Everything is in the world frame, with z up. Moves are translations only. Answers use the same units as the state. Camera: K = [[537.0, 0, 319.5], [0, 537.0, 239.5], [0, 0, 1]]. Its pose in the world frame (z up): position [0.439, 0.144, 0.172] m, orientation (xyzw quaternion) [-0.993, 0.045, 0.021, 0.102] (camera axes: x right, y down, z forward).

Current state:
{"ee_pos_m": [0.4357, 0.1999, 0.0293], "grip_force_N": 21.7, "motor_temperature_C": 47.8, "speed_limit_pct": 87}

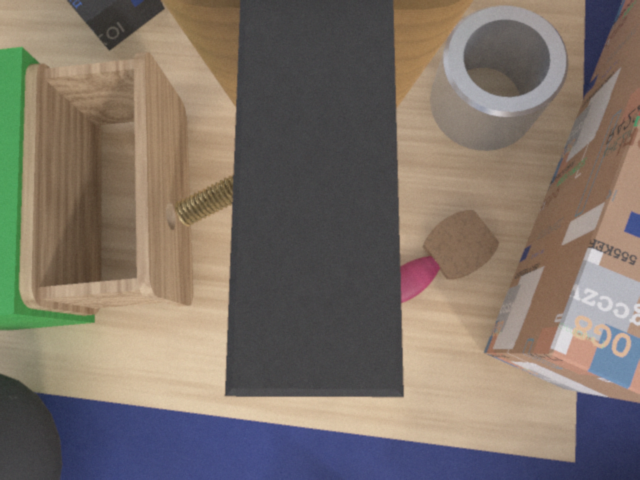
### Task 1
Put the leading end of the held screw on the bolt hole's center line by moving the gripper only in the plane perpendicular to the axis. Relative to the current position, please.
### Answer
[0.0000, -0.0001, -0.0001]
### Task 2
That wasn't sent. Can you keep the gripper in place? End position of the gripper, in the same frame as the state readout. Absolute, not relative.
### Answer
[0.4357, 0.1999, 0.0293]
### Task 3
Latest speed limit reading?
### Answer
87%
